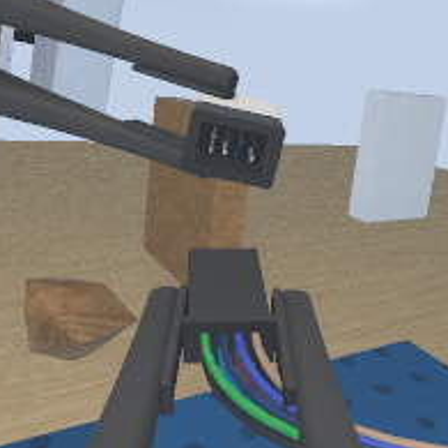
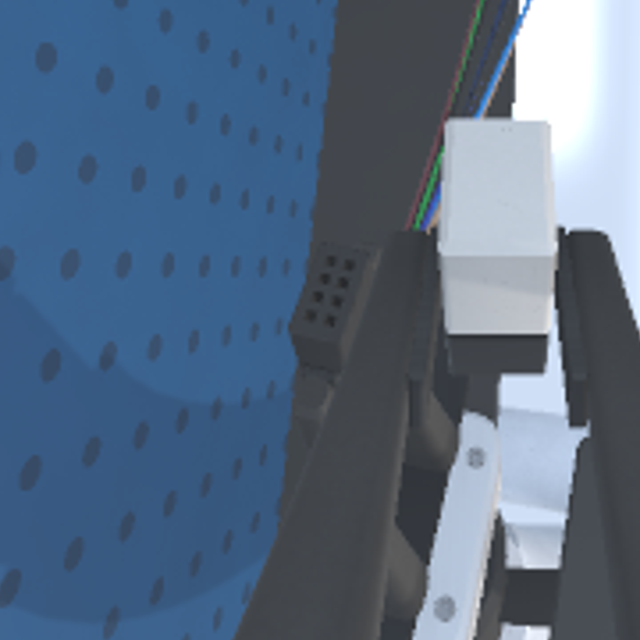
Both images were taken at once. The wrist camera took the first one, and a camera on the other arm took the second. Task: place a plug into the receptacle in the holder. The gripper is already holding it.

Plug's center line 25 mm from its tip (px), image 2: x=341, y=348

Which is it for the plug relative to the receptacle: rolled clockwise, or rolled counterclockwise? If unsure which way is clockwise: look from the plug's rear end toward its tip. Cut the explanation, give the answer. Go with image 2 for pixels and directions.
Counterclockwise
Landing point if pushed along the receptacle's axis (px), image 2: x=329, y=286
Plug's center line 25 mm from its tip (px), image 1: x=229, y=340
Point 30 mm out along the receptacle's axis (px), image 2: x=497, y=392
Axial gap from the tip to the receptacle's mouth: 1 mm
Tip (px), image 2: x=330, y=290
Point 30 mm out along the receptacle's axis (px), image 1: x=231, y=198

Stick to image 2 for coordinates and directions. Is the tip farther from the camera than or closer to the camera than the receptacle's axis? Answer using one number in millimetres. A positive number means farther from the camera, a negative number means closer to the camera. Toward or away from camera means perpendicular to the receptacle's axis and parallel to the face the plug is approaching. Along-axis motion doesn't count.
9

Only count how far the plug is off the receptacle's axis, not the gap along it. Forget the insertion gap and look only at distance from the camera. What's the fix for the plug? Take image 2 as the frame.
Move it toward the camera.
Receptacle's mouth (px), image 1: x=232, y=149
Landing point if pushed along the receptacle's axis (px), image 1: x=222, y=261

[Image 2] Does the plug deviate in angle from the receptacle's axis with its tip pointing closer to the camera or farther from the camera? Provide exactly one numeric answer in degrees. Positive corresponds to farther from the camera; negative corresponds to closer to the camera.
-6

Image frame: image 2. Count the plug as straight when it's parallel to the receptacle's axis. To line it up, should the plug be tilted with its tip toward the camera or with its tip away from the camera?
Tilt it 6° with its tip away from the camera.

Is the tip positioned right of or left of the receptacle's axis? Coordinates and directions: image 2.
Left
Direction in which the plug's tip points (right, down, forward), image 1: [-0.06, -0.36, 0.93]
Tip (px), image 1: x=222, y=264

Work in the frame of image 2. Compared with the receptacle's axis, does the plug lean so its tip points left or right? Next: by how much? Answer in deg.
Right, 3°

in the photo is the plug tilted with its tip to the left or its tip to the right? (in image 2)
right
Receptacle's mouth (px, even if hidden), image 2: x=497, y=308

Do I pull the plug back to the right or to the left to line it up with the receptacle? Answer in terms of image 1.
right

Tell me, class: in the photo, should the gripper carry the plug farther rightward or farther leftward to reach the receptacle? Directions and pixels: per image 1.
It should carry it farther rightward.

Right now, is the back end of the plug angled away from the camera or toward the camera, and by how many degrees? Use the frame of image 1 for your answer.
Away from the camera, 5 degrees
